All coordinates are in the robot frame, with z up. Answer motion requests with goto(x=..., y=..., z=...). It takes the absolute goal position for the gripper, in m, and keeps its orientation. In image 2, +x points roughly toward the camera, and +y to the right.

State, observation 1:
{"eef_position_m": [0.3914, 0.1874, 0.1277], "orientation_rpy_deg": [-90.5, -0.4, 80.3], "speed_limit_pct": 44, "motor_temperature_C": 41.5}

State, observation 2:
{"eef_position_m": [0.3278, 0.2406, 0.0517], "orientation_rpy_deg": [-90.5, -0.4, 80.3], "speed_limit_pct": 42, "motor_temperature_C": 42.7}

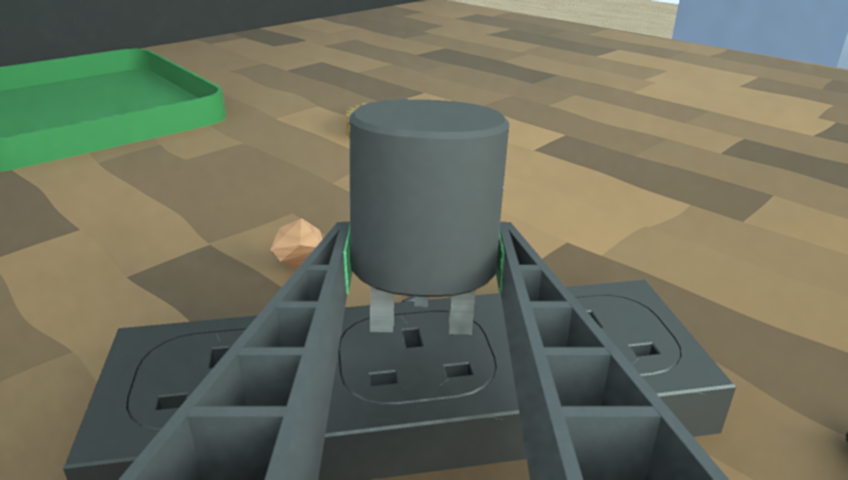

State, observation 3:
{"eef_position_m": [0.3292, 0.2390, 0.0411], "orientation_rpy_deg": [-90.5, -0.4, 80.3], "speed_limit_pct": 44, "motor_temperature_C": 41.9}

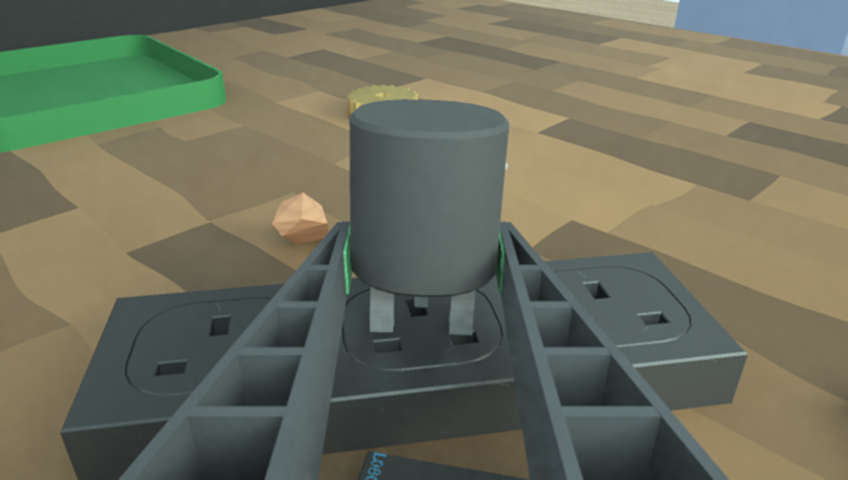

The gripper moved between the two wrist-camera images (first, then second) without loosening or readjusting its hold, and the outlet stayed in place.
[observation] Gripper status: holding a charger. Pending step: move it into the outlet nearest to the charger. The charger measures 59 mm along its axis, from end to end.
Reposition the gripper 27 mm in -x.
goto(x=0.3022, y=0.2390, z=0.0411)

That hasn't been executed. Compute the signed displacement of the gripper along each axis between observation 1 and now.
[-0.0622, 0.0516, -0.0866]

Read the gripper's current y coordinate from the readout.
0.2390 m
